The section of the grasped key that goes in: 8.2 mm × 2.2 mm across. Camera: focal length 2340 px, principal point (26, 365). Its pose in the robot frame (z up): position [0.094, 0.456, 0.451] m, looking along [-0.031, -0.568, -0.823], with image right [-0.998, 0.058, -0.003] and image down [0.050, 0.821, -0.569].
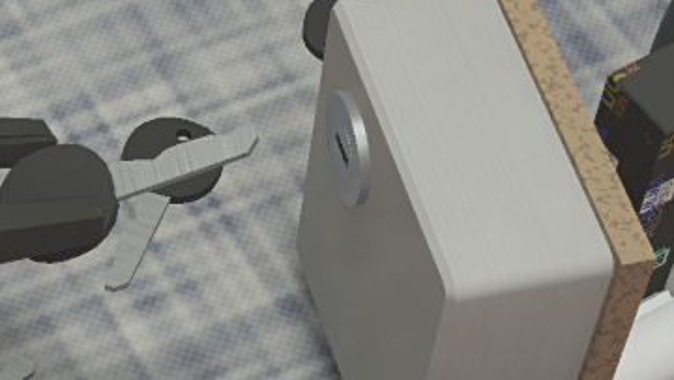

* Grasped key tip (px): (256, 133)
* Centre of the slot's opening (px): (342, 149)
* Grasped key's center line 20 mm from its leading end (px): (169, 164)
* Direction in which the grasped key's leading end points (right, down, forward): [0.93, -0.31, -0.20]
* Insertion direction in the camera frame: [0.98, -0.18, 0.12]
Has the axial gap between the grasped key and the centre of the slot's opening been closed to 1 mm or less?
No
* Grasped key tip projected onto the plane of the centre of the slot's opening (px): (353, 116)
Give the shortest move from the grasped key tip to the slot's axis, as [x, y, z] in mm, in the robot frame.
[0.5, -3.0, -14.6]
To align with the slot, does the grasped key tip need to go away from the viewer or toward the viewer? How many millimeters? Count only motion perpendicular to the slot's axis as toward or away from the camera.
13.4 mm away
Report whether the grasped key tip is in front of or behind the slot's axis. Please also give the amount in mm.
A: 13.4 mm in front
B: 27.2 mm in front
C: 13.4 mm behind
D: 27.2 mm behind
A
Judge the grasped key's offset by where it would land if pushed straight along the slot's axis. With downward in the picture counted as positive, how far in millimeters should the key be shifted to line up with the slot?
+6.6 mm
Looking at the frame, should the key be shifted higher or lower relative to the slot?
Lower
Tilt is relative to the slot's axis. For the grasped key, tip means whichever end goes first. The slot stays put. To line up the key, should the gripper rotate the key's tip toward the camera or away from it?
Rotate the tip 18° away from the camera.
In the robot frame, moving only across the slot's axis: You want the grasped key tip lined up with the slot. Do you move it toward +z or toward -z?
-z
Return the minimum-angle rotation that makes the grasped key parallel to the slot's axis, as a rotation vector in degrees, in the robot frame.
[3, -20, 3]
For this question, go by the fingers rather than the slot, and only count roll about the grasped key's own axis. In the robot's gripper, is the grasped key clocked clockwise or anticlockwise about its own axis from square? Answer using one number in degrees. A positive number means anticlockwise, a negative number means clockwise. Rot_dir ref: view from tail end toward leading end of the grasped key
-17
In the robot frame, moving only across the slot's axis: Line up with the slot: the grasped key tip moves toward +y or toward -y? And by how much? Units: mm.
3.0 mm -y
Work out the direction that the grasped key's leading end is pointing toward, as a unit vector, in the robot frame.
[-0.94, -0.09, 0.34]
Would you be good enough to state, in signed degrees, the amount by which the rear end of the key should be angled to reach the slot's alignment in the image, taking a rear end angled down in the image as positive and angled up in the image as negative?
-9°
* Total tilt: 20 degrees
